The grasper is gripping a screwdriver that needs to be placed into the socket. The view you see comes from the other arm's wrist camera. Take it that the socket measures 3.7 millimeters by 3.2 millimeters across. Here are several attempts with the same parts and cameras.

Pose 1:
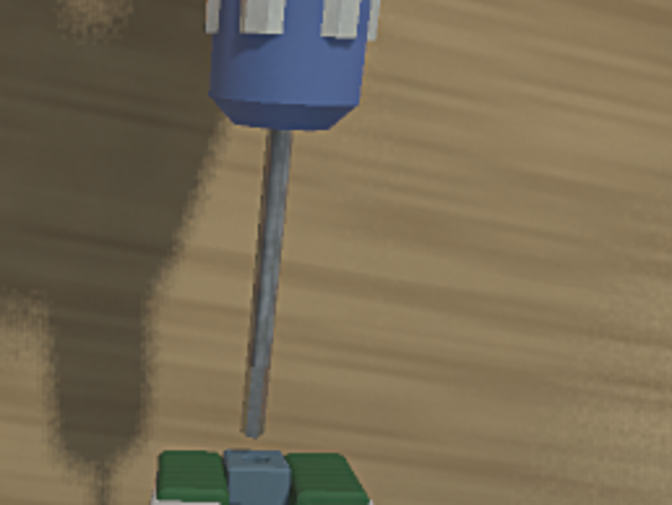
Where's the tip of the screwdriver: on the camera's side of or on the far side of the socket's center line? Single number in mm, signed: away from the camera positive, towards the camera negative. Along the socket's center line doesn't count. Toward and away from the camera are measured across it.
0.8
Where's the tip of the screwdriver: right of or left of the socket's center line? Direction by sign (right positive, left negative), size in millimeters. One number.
-0.6
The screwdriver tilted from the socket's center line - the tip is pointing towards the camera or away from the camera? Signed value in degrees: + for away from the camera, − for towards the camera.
10
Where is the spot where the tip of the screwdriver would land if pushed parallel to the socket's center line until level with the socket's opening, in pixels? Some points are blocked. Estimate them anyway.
(251, 456)
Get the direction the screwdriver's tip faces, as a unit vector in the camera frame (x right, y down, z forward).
[-0.05, 0.95, 0.30]
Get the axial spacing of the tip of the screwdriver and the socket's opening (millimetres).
3.0 mm

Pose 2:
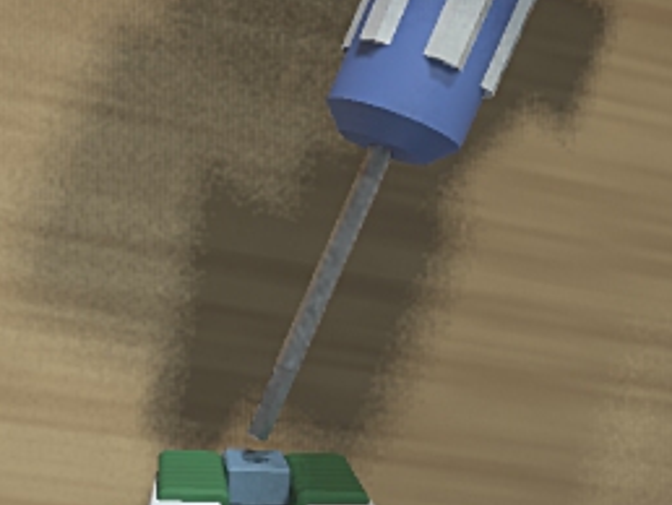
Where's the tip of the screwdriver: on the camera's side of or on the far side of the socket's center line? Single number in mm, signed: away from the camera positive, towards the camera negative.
-0.1
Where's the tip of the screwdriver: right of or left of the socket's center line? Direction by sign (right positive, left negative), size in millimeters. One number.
0.0
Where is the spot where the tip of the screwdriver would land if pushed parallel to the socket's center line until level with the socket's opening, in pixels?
(256, 458)
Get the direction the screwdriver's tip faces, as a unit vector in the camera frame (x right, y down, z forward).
[-0.37, 0.92, 0.13]
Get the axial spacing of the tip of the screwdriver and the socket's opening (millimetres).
3.1 mm

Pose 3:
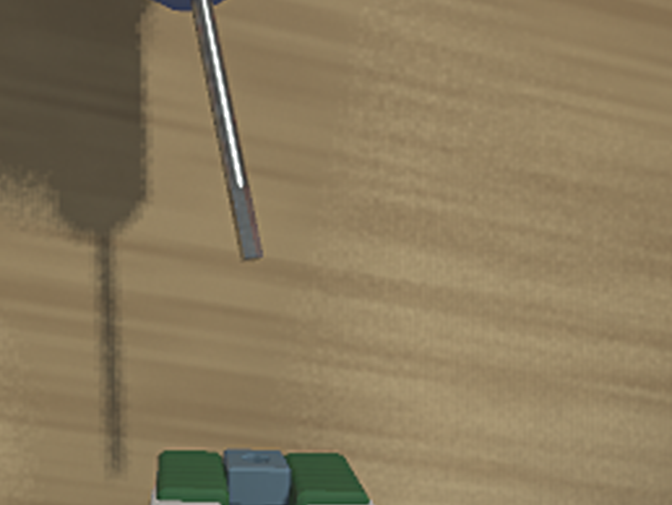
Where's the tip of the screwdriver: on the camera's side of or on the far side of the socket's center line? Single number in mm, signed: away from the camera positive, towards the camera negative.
6.4
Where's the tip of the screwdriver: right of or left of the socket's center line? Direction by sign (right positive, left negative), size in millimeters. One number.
-1.3
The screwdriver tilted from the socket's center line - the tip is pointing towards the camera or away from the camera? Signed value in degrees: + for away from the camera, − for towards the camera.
-15
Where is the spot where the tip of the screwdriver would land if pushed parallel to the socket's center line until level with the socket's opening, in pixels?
(246, 444)
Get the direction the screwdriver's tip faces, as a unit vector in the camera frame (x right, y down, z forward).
[0.17, 0.97, -0.15]
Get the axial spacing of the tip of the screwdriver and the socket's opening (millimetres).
25.8 mm

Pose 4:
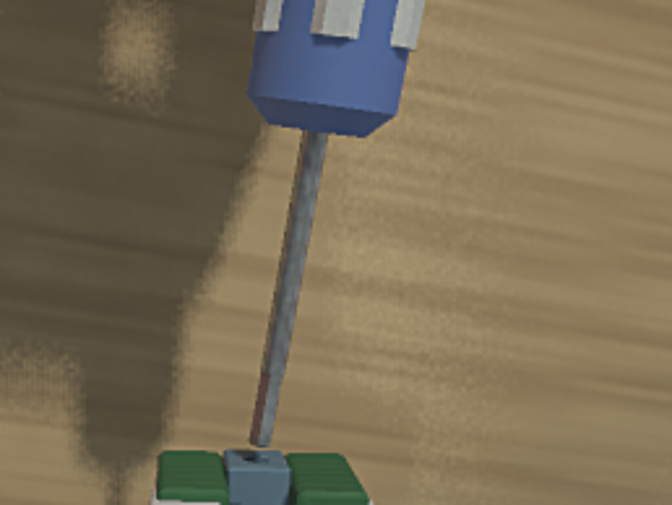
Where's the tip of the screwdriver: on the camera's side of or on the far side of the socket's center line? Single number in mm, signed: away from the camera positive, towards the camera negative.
-1.5
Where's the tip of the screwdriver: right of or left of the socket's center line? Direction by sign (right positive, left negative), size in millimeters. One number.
0.4
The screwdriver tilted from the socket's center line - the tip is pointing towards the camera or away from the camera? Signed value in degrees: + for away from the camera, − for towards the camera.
6
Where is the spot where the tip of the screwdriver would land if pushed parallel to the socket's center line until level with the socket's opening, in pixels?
(259, 461)
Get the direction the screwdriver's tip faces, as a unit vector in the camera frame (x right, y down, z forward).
[-0.13, 0.96, 0.25]
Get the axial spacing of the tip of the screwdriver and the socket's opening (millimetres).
2.4 mm

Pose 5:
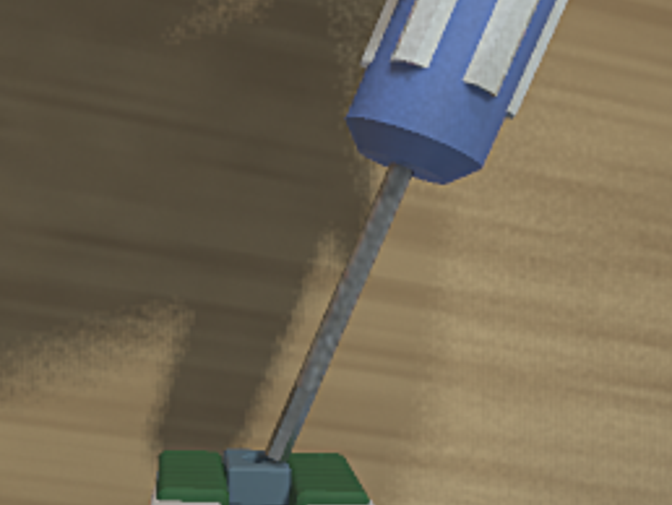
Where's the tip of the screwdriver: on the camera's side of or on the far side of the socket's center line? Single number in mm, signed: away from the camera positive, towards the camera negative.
-1.4
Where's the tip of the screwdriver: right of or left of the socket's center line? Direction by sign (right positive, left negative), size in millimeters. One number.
2.5
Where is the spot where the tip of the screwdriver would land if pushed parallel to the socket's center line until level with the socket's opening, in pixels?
(274, 462)
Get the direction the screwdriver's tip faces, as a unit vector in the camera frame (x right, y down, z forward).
[-0.37, 0.92, 0.14]
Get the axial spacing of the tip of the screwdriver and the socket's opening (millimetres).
0.6 mm

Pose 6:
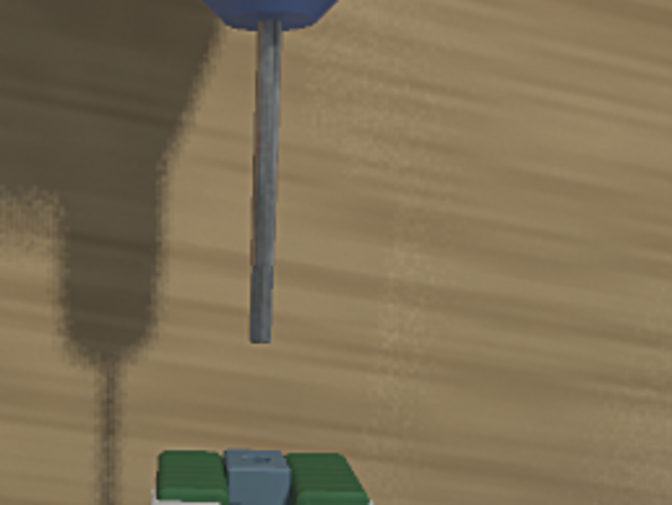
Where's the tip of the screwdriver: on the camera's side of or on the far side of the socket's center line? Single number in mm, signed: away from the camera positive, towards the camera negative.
0.0
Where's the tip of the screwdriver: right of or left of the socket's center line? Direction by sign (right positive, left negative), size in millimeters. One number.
0.0
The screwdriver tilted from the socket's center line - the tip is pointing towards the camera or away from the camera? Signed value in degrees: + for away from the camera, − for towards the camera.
0
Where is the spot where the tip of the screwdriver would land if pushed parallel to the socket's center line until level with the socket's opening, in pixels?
(255, 458)
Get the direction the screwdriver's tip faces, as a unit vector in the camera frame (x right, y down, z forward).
[-0.02, 0.99, 0.13]
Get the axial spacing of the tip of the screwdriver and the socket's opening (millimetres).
15.5 mm

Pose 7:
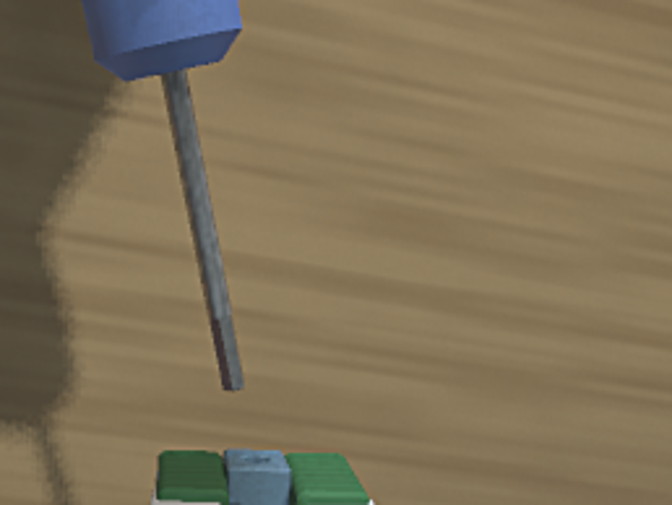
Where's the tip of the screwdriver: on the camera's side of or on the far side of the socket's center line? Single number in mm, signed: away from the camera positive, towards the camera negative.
-1.5
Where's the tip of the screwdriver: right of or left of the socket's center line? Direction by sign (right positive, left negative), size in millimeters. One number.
-3.1
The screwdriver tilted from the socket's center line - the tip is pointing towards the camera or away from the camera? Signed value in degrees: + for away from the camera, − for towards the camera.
10
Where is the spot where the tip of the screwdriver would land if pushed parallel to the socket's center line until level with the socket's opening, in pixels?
(232, 460)
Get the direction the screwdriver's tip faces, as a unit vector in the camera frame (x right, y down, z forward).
[0.20, 0.94, 0.26]
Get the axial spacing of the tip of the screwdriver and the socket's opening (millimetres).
9.7 mm

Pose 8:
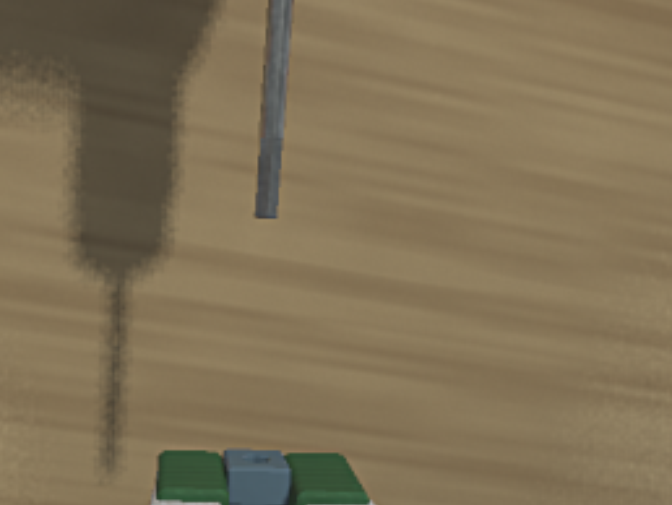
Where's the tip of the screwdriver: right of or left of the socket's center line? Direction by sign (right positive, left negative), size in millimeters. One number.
0.2
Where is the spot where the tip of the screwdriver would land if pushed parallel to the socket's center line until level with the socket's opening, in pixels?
(257, 458)
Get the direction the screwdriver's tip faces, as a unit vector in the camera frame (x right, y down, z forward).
[-0.05, 0.99, 0.13]
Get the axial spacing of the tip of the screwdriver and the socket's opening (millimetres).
31.4 mm
